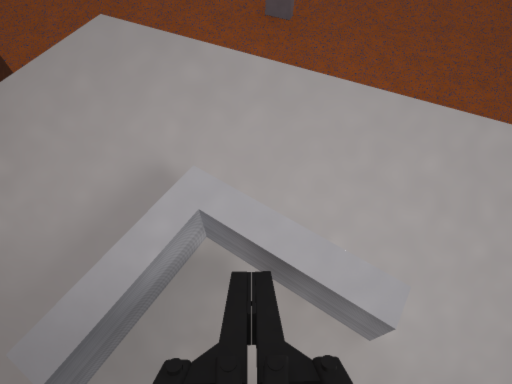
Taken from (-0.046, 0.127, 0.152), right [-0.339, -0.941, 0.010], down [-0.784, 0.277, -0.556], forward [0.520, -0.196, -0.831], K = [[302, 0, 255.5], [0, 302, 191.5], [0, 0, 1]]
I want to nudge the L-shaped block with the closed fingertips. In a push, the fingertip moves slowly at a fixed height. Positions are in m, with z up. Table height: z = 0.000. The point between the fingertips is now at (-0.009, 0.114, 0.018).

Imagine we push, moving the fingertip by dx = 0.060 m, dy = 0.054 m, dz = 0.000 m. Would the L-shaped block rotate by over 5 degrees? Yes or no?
No

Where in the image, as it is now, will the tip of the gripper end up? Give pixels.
(111, 209)

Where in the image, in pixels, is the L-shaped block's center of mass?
(215, 262)
